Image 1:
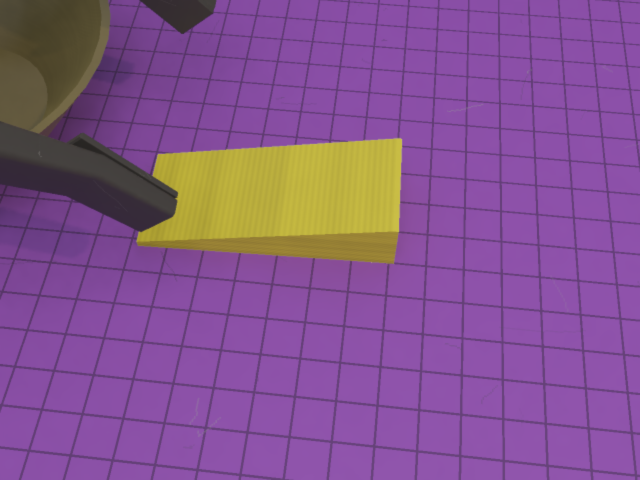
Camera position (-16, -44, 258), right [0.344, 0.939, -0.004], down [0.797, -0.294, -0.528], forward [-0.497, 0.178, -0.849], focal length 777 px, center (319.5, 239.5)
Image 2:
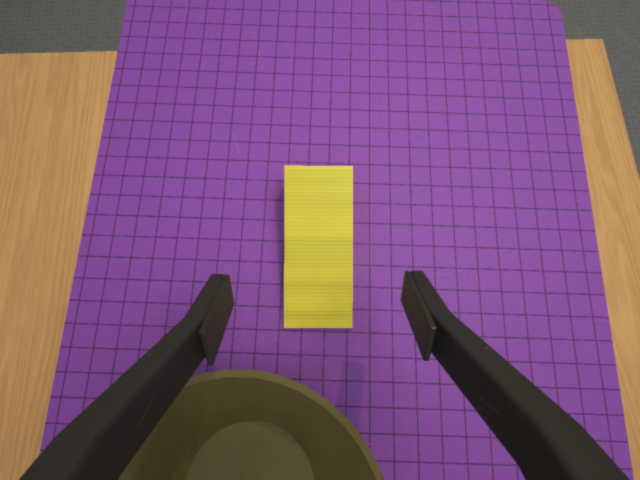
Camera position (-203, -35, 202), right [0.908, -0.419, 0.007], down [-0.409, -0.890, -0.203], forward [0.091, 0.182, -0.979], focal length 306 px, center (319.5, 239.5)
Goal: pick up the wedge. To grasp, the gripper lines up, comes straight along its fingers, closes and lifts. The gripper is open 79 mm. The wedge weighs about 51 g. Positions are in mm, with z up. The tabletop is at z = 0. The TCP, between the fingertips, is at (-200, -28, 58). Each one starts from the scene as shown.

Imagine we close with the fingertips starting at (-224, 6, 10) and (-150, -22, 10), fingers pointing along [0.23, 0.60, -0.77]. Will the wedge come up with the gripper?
Yes

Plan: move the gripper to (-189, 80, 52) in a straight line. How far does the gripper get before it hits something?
All the way
